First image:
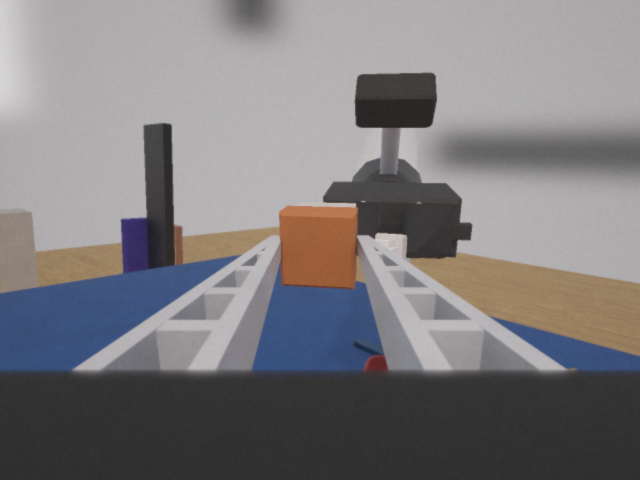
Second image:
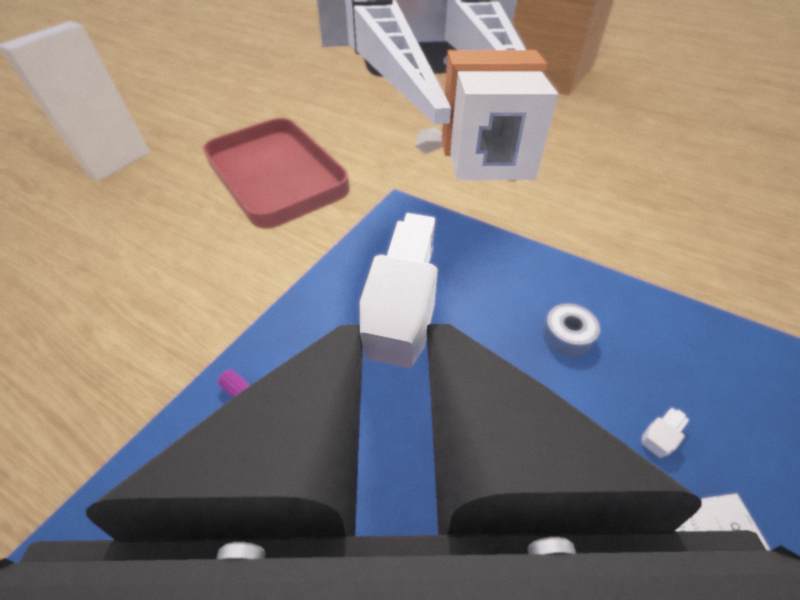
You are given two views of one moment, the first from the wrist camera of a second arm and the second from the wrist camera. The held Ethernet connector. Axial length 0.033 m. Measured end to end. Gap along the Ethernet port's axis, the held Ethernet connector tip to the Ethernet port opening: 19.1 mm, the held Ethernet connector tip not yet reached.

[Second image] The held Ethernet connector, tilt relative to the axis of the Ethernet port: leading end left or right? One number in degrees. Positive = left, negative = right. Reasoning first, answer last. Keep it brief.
Leading end at (420, 231)
30 mm back along its center line: (390, 339)
If it were straight, that would be at (427, 322)
The difference has a component of 44.6 px left
At about 4.83 px/mm, that's 44.6 / 4.83 = 9.2 mm
Its back end leans asin(9.2 / 30) = 18° that way, so its leading end points right
=> -18

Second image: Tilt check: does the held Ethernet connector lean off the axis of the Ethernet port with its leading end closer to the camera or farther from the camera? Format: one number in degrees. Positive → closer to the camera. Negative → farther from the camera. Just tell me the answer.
9

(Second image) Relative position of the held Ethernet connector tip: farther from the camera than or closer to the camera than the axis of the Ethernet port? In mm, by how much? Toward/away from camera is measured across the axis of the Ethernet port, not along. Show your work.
The second image: leading end at (420, 231), Ethernet port at (503, 140)
The first image: leading end at (380, 252), Ethernet port at (327, 230)
Let g be the gap along the axis, d the offset away from the second image's camera, and s the offset to the right in the second image
s ≈ -24.7 mm
In the second image it looks 10.1 mm out along the axis: 0.47 g + 0.86 d + 0.2 s = 10.1
In the first image it looks 2.2 mm out along the axis: 0.26 g - 0.95 d - 0.16 s = 2.2
Solving: g = 19.1 mm, d = 7.1 mm
=> Farther, 7.1 mm
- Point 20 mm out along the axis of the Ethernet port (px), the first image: (333, 220)
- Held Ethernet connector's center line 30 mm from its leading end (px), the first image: (394, 251)
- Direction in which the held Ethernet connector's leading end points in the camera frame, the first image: [-0.38, 0.00, -0.93]
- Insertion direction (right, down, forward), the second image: [-0.01, -0.71, 0.70]
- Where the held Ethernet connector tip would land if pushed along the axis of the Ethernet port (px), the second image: (417, 189)
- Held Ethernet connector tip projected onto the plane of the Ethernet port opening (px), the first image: (381, 266)

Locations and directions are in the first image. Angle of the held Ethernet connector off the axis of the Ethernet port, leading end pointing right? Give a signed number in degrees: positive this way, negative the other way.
-17

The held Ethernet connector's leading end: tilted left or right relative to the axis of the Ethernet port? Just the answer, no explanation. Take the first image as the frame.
Left
